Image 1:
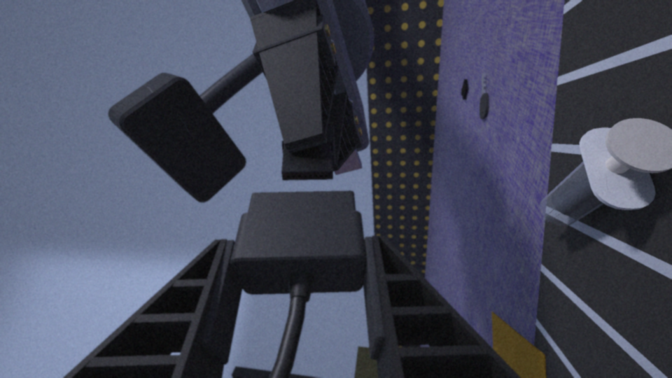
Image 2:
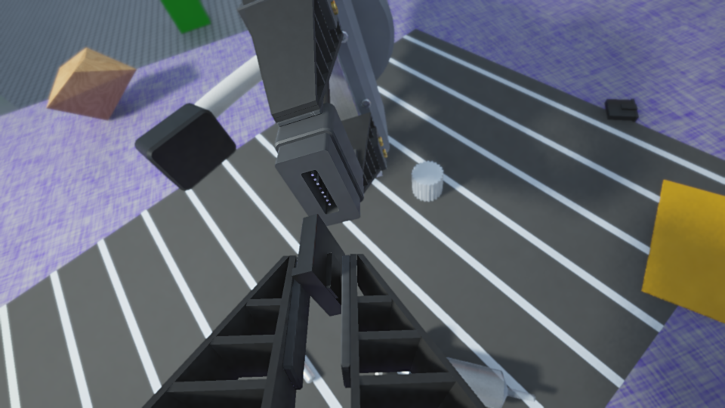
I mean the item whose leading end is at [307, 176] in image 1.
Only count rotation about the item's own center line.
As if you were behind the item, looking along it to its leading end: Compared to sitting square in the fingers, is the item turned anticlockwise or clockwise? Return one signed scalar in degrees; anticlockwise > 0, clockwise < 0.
20
